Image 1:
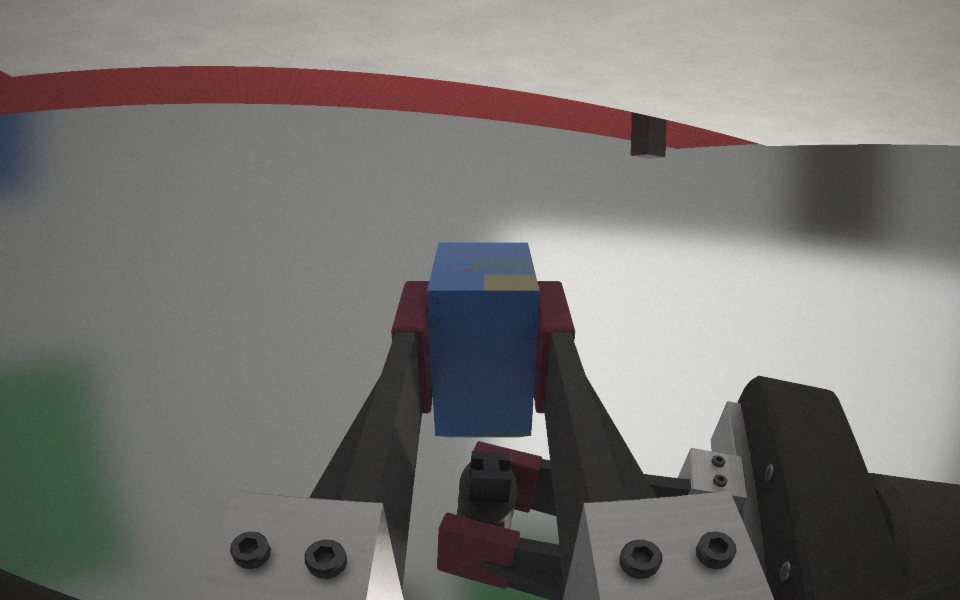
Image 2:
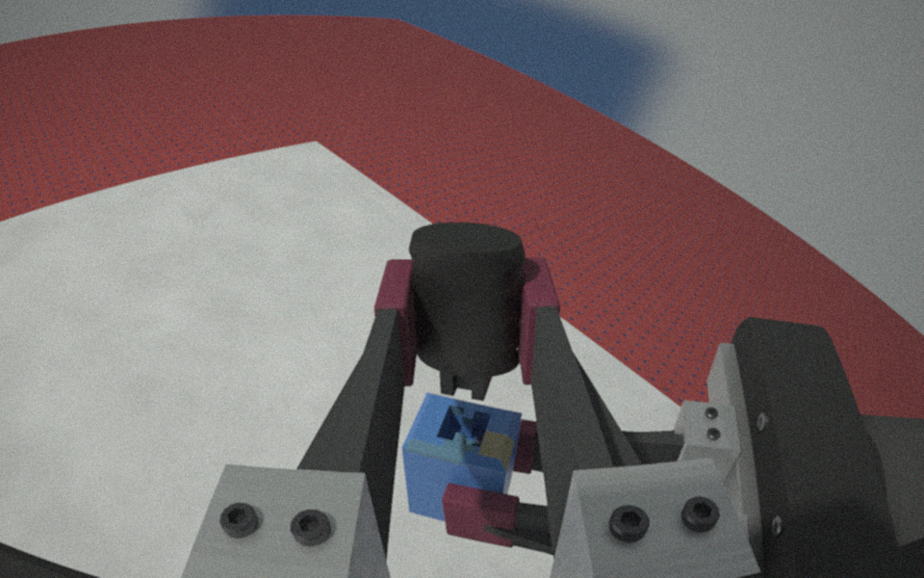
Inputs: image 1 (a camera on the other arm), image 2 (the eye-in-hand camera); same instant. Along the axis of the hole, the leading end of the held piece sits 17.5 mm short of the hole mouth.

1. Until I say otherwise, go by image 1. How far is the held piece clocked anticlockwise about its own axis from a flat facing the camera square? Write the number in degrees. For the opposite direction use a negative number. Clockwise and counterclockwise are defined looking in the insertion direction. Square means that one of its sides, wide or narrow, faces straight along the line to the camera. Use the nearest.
-6
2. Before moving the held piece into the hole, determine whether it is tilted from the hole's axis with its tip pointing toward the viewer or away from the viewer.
toward
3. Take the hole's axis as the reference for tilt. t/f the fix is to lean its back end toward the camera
true
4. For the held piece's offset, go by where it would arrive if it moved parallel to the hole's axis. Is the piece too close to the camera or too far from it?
Too close
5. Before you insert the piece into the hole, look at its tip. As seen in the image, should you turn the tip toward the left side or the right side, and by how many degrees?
The left side, 5 degrees
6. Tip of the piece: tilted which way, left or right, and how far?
5° to the right
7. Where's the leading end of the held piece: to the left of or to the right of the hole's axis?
right
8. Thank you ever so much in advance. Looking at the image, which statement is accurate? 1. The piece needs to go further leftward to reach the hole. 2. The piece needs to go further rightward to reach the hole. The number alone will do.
1
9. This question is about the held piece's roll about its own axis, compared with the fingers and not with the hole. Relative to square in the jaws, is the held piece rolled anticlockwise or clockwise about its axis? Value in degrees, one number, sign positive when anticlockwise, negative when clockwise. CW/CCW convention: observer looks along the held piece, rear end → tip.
-15
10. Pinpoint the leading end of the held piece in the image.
(491, 465)
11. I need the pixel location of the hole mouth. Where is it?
(483, 406)
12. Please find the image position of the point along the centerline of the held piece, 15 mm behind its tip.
(486, 502)
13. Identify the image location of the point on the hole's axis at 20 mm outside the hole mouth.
(483, 469)
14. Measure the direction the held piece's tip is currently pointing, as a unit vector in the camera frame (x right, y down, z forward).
[0.08, -0.88, -0.48]
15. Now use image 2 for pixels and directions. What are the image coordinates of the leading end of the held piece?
(467, 384)
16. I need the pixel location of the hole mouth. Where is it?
(464, 425)
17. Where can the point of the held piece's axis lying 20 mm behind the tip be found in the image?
(467, 310)
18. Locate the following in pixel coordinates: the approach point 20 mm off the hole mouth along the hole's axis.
(466, 370)
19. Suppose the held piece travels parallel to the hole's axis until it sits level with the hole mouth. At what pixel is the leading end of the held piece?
(465, 432)
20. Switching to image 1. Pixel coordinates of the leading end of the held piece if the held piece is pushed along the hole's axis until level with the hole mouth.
(492, 409)
